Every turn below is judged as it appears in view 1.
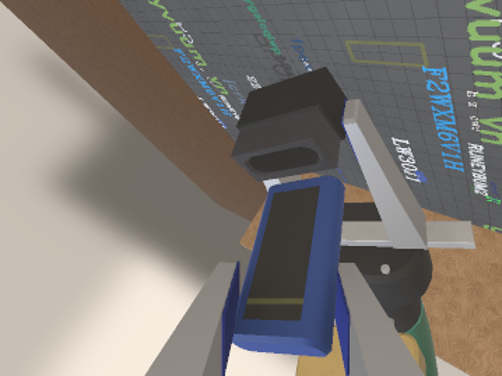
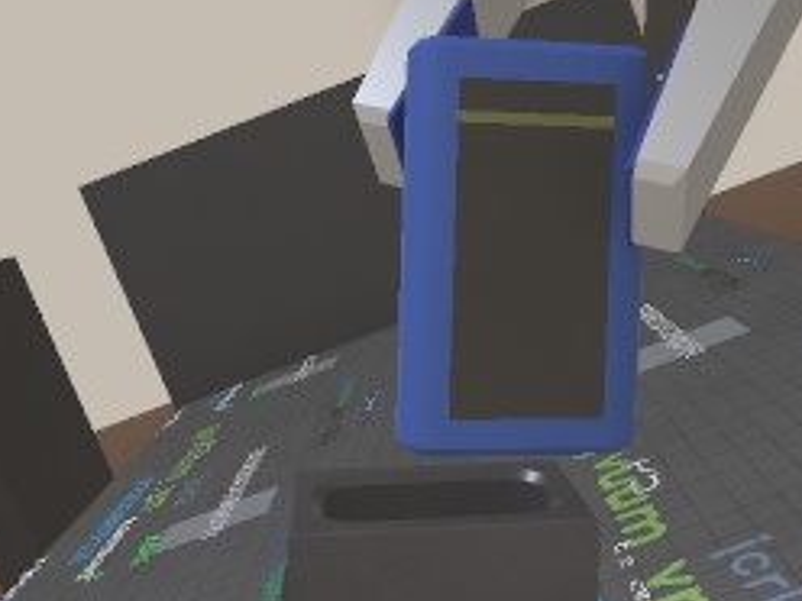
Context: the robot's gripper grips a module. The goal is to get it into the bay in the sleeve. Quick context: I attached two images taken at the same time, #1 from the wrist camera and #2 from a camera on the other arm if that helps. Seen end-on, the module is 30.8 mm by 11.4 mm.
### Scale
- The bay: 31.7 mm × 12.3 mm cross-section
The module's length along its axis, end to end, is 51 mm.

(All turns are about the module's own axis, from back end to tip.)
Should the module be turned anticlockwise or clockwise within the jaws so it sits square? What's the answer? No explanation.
clockwise
